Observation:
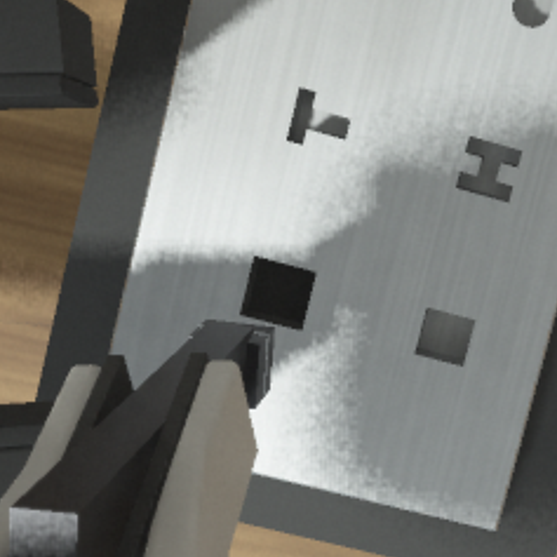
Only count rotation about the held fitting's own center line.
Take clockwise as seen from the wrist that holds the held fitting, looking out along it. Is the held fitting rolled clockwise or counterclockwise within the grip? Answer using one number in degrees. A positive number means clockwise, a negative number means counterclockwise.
9.3

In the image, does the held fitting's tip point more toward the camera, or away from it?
away

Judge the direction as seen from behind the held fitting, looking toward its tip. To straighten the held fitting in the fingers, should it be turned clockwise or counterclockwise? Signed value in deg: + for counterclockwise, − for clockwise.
9.3
